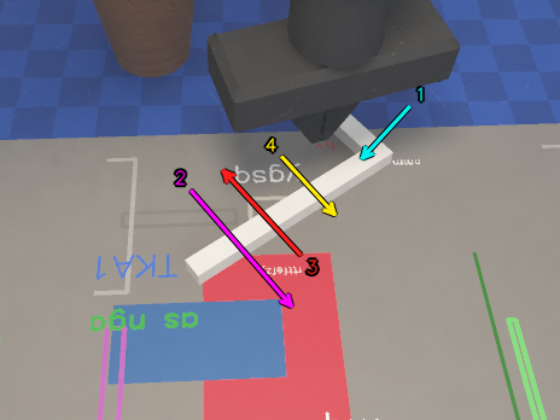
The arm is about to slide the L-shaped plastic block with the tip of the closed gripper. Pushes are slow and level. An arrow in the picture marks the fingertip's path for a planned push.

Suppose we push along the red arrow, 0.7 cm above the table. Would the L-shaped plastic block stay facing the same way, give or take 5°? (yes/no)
no
